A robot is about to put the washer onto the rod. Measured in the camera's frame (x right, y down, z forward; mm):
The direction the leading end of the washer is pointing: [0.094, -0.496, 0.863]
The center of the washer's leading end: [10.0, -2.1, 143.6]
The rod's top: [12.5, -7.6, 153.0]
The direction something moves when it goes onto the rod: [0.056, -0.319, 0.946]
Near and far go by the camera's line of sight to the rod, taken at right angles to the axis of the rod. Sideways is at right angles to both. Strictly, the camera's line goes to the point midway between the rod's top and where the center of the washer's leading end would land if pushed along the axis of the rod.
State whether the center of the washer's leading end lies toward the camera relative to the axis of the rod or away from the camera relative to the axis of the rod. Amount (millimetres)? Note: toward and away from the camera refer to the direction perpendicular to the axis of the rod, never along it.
2 mm away
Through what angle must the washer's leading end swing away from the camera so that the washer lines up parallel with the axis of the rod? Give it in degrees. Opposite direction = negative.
11.0
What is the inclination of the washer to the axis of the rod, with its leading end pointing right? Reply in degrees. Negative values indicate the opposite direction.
3.1
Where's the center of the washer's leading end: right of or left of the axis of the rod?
left
